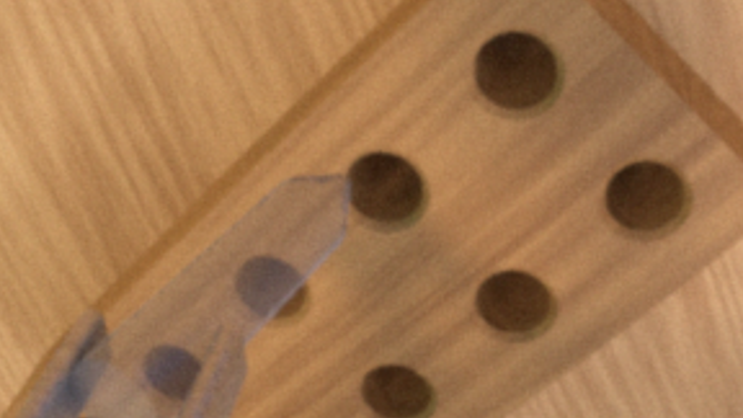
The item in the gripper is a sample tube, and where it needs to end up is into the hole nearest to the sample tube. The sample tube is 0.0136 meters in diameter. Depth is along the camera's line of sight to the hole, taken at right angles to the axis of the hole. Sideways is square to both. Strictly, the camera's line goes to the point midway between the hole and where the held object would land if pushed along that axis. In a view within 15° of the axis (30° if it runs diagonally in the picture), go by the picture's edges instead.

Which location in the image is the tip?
(341, 182)
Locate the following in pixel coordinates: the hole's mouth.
(382, 191)
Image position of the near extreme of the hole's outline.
(395, 158)
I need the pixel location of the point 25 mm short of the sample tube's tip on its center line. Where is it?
(269, 253)
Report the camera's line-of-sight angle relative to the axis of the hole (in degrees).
29
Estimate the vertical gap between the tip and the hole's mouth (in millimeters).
18.3
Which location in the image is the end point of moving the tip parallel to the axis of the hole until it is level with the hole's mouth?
(361, 137)
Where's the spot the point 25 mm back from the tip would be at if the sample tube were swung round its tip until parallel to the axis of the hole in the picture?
(310, 257)
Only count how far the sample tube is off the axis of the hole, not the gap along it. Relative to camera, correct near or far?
Far
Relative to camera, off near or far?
Near
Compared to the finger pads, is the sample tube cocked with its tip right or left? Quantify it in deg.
15° right
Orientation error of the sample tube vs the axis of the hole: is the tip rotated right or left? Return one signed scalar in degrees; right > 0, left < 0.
14
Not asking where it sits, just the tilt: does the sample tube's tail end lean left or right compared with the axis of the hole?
Left
